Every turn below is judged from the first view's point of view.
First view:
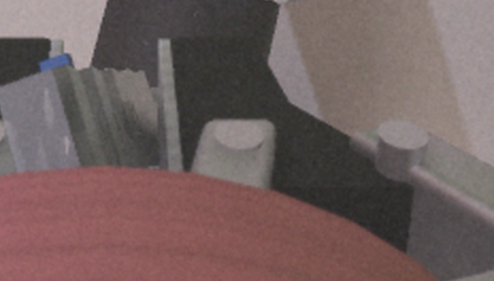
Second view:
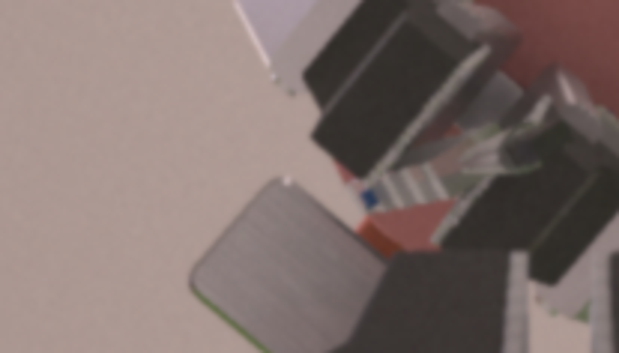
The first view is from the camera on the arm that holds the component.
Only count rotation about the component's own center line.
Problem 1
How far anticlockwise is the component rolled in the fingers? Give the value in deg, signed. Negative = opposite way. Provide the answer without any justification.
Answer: 18
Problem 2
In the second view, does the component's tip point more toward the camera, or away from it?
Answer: toward
